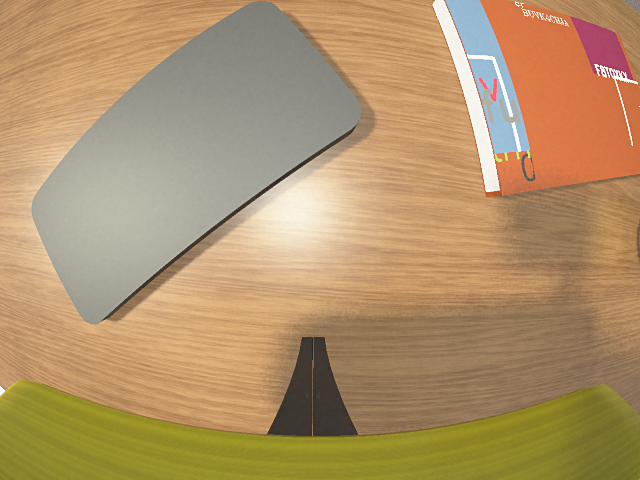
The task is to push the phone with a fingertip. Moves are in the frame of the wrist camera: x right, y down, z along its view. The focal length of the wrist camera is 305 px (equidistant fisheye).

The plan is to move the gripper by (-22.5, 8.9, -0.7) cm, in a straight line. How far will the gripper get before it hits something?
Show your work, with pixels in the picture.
Path of the gripper's tip: (313, 343) to (5, 417)
Height above the table: 0.4 cm to 1.4 cm
Nothing is in the way.
Answer: All the way
